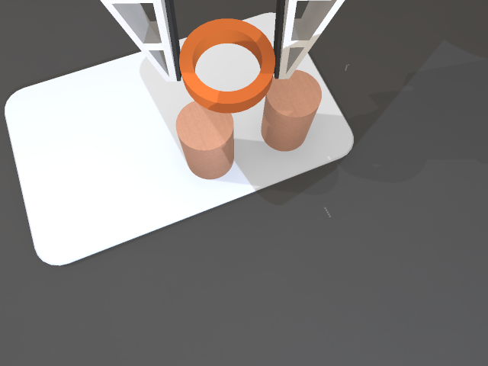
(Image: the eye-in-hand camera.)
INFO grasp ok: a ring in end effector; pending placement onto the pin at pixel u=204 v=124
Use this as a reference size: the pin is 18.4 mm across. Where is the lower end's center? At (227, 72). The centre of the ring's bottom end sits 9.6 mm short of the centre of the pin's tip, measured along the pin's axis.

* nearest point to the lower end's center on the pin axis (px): (202, 108)
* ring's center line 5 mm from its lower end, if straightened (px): (227, 61)
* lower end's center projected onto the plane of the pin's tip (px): (228, 90)
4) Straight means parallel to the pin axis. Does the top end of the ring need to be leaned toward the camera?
No
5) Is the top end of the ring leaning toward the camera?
Yes
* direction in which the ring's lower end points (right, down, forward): [-0.02, 0.24, 0.97]
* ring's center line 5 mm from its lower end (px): (227, 62)
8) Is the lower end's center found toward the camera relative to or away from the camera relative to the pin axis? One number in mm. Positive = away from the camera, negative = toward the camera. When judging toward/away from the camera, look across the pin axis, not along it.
11.7
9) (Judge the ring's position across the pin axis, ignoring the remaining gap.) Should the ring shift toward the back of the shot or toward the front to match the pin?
Toward the front
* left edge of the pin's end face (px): (175, 126)
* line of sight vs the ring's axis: 31 degrees
